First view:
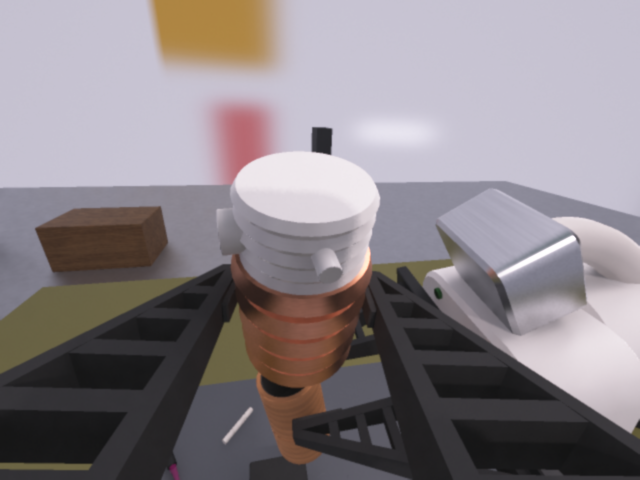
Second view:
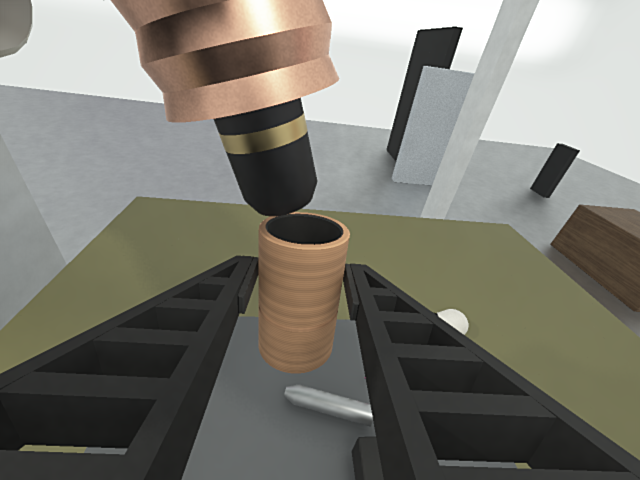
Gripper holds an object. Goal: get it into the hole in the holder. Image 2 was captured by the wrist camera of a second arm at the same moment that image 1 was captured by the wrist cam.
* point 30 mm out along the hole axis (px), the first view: [269, 311]
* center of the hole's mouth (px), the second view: [304, 227]
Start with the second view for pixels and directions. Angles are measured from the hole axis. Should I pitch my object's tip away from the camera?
No.
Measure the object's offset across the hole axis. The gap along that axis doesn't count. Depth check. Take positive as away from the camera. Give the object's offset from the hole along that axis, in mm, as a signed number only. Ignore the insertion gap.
-5.0
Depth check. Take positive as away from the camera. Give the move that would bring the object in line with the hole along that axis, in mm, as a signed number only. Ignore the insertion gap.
+5.0
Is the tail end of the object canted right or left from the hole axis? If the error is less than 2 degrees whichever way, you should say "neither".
left
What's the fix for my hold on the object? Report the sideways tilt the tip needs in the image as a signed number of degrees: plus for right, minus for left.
-16.2°
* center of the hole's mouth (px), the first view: [286, 372]
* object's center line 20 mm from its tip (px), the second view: [257, 107]
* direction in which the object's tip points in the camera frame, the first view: [-0.07, 0.75, 0.65]
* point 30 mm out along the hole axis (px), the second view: [315, 98]
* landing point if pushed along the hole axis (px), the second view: [282, 233]
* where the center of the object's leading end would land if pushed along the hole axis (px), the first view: [301, 381]
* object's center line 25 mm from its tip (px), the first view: [299, 326]
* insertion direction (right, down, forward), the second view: [-0.09, 0.90, 0.42]
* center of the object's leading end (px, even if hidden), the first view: [297, 365]
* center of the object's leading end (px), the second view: [284, 200]
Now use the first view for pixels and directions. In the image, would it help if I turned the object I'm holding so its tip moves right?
Yes
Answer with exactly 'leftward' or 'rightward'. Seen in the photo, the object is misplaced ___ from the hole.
rightward
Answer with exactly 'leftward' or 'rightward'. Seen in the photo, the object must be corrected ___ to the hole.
leftward
